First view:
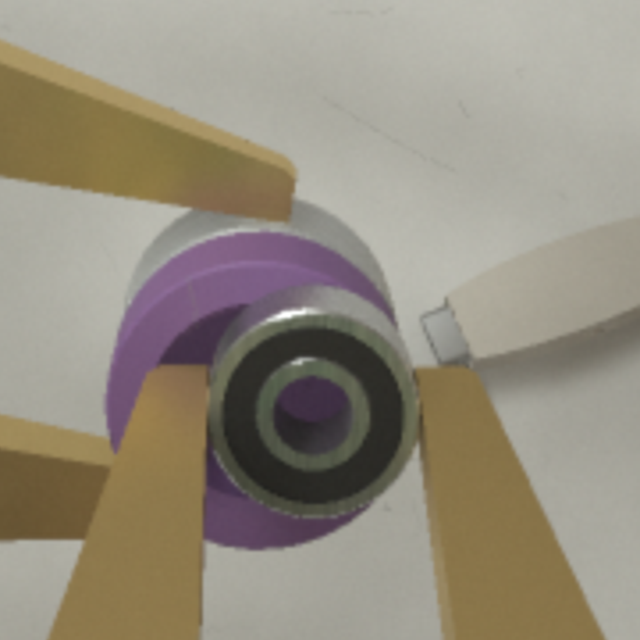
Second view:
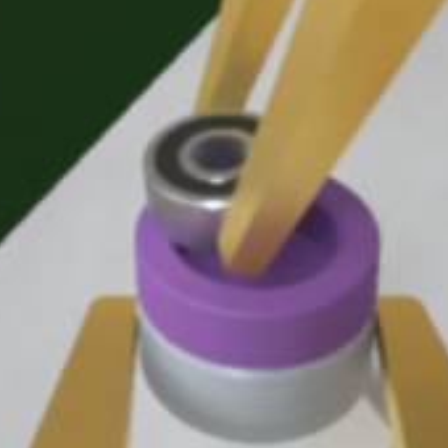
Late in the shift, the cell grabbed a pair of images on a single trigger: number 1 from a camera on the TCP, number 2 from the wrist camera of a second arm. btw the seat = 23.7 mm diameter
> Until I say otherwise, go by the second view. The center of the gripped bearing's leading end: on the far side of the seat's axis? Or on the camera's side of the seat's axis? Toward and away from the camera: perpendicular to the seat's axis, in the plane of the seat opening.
Far side
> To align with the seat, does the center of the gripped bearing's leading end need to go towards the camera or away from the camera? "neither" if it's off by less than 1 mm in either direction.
Towards
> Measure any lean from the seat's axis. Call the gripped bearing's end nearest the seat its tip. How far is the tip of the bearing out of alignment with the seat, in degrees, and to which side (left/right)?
4 degrees, right
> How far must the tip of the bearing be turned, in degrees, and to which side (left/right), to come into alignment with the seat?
4 degrees, left
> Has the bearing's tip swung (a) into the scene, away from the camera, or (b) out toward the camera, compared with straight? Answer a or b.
a
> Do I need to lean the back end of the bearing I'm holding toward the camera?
No.
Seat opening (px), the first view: (259, 409)
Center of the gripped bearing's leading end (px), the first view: (312, 384)
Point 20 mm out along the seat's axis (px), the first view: (260, 509)
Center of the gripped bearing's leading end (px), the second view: (224, 198)
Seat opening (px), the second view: (257, 227)
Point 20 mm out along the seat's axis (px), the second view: (258, 108)
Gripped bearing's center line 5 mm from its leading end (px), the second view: (222, 171)
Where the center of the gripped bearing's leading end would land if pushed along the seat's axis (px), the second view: (224, 205)
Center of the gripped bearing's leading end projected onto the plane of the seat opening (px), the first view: (311, 378)
